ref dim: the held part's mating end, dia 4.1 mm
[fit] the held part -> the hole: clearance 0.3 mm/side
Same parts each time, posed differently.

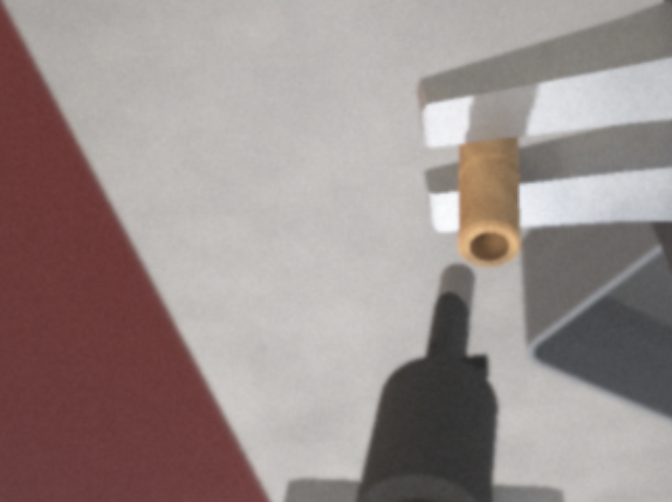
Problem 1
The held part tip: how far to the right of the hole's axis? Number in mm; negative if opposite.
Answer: -4
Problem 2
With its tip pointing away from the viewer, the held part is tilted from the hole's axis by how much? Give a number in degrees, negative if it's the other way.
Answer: +18
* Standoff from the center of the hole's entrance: 4 mm

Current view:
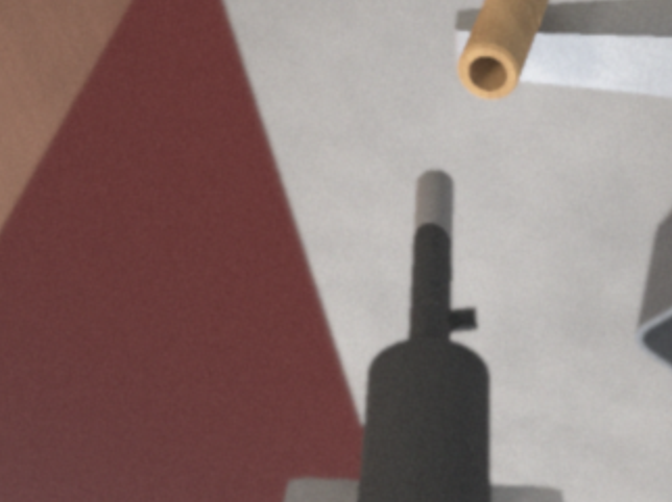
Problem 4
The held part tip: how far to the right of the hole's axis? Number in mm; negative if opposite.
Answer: -1
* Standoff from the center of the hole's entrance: 19 mm

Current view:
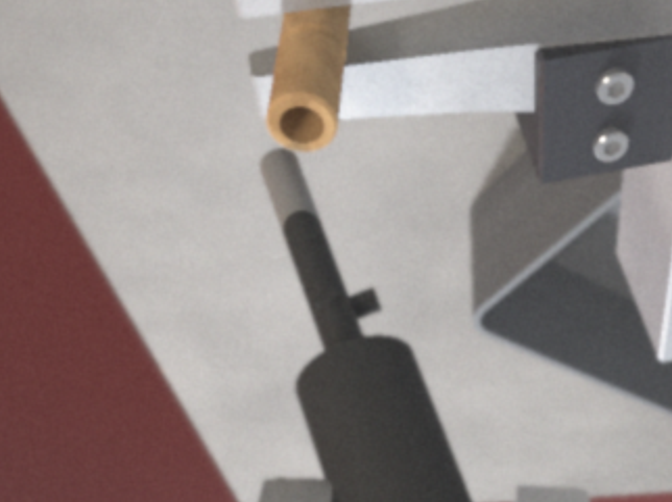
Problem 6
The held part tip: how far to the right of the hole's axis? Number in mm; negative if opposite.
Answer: -2
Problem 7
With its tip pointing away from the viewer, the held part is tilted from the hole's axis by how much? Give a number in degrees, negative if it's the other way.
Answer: -3
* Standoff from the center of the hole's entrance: 2 mm

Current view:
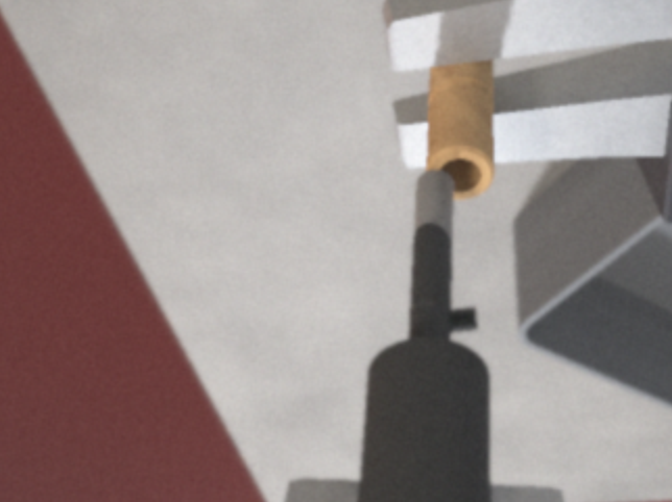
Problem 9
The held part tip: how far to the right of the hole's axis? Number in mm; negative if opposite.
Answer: -3
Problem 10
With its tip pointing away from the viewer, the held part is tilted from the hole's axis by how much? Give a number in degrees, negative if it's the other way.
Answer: 0
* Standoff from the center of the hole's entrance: 0 mm

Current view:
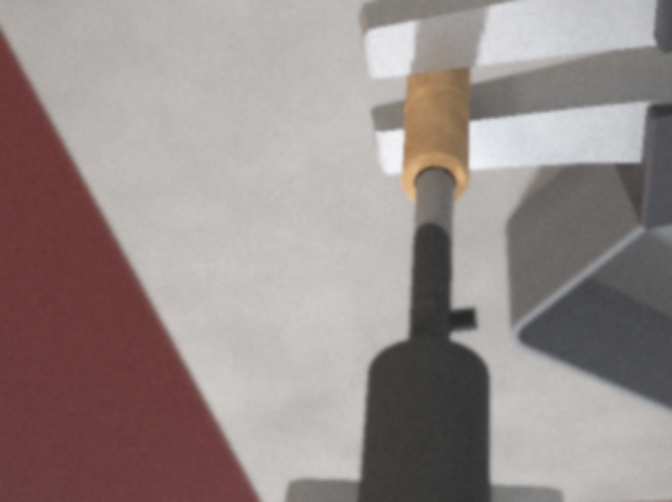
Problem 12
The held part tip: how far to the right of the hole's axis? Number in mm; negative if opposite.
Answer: 0
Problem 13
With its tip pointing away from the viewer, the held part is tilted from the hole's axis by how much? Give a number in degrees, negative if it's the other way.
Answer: 0
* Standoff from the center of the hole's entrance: 0 mm

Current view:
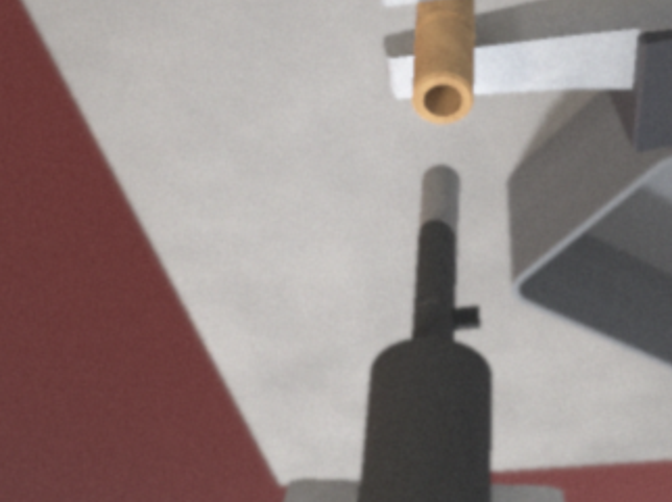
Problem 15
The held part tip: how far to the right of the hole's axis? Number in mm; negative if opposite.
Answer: 0
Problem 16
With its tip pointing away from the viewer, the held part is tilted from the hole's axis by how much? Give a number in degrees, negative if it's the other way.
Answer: 0
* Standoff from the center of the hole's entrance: 17 mm
